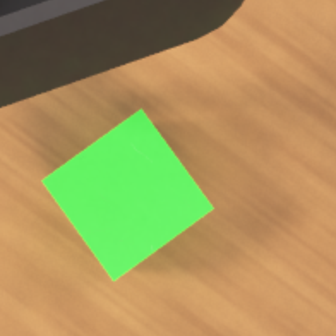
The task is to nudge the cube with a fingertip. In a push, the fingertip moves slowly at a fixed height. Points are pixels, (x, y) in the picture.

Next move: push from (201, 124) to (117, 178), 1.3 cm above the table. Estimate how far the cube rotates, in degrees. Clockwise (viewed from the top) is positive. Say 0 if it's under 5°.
-37

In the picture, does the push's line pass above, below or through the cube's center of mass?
Above it

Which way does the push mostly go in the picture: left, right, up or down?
left
